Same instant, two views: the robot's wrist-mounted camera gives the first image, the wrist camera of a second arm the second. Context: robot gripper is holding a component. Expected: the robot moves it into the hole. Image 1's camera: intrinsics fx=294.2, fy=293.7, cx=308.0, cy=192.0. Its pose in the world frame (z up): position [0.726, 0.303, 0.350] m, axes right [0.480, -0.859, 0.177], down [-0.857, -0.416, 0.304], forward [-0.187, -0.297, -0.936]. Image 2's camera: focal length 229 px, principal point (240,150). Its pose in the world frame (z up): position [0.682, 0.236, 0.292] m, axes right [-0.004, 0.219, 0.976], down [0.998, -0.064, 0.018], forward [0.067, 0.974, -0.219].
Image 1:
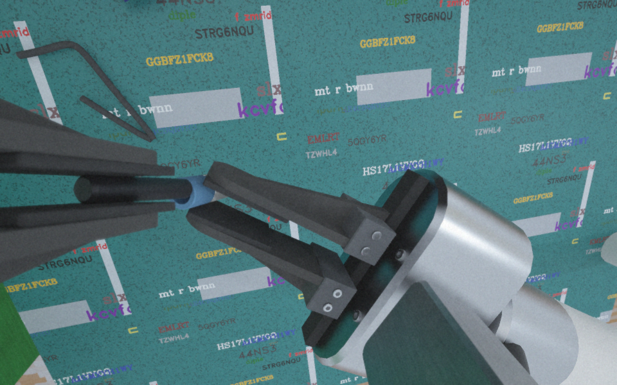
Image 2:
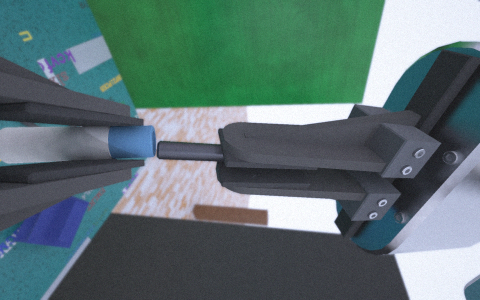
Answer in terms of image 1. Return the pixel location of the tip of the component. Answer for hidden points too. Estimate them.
(185,188)

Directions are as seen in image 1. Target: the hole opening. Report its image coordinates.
(180,193)

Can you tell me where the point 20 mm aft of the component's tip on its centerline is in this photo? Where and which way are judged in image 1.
(141,189)

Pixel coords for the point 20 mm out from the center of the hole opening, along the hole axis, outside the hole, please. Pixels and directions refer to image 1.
(137,202)

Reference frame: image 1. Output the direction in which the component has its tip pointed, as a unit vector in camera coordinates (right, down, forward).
[0.21, -0.02, 0.98]

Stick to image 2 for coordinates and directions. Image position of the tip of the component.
(157,149)

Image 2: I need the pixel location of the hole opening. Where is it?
(154,141)

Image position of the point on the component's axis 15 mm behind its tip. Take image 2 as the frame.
(199,151)

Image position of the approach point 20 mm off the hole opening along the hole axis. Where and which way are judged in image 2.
(208,139)

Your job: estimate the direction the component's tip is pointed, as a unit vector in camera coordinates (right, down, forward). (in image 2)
[-0.96, -0.05, -0.26]

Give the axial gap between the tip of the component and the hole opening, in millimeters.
1.1

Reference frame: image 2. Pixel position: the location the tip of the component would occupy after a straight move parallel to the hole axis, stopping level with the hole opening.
(153,149)

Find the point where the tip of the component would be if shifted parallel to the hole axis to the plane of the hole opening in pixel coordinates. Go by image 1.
(187,188)

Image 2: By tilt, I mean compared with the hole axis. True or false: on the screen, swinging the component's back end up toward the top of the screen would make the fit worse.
False

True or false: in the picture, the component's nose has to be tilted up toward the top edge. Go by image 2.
False

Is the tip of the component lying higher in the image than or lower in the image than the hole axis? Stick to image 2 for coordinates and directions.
lower

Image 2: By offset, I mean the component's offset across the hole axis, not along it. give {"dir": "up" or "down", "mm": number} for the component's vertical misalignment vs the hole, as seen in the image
{"dir": "down", "mm": 3.2}

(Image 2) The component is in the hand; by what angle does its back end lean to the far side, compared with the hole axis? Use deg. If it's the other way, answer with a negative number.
3

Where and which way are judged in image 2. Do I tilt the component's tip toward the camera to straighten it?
No.

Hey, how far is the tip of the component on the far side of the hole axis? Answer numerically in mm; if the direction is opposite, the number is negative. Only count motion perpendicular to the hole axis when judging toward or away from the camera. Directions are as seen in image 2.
-1.2

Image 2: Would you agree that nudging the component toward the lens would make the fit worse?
Yes
